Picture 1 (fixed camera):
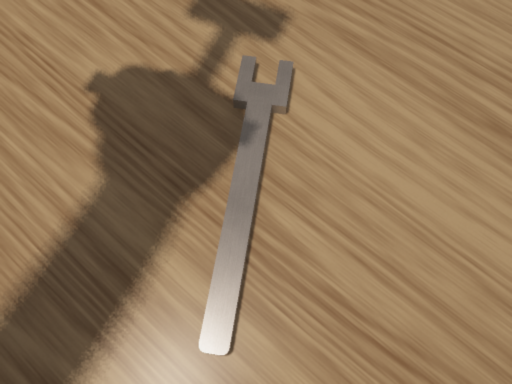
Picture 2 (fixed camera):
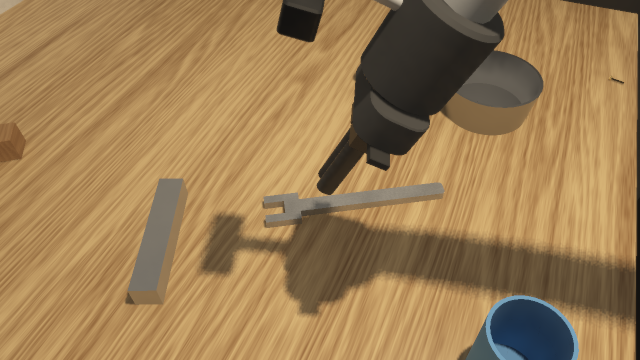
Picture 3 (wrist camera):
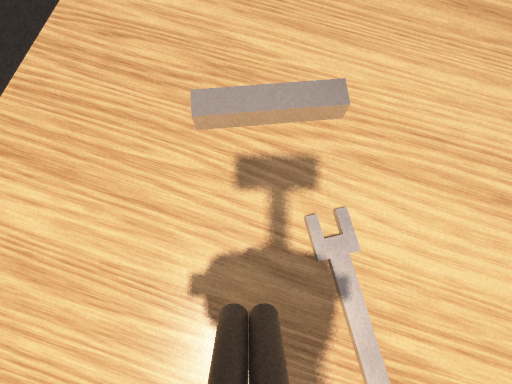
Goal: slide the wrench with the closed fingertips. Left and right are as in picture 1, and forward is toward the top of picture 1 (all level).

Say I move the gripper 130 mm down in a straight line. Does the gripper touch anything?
No
